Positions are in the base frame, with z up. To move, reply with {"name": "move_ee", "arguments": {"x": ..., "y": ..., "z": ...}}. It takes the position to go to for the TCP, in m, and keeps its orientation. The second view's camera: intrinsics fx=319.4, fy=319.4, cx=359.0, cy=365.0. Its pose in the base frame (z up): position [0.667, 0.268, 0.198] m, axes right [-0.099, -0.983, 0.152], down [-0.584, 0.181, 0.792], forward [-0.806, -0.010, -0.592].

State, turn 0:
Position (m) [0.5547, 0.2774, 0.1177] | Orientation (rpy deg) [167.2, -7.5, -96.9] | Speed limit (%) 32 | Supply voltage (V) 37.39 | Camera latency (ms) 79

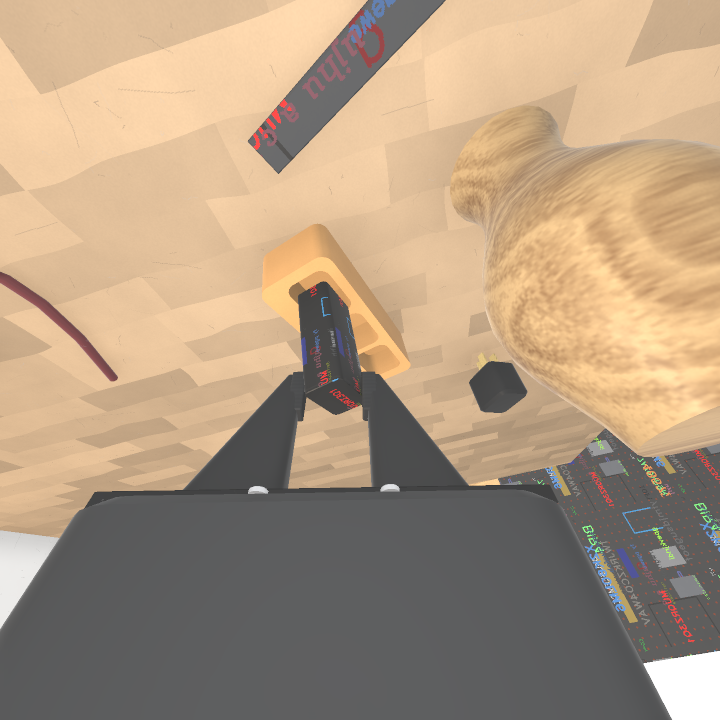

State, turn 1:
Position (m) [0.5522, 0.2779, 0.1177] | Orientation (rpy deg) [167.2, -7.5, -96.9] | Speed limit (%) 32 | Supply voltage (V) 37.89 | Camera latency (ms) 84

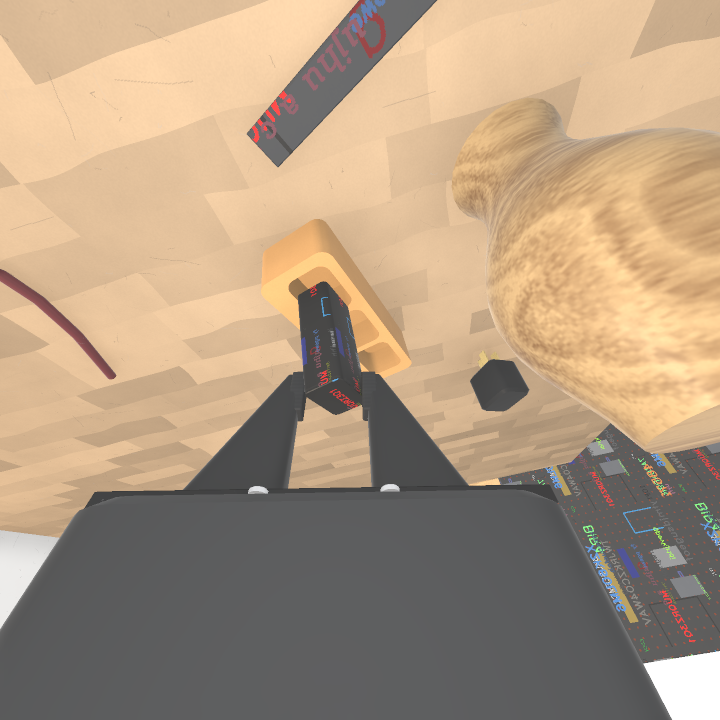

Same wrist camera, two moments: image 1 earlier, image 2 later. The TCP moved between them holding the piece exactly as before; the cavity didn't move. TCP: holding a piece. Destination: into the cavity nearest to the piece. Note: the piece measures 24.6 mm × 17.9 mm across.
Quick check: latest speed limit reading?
32%
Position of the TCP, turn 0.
[0.5547, 0.2774, 0.1177]
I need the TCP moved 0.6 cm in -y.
{"name": "move_ee", "arguments": {"x": 0.5522, "y": 0.2719, "z": 0.1177}}
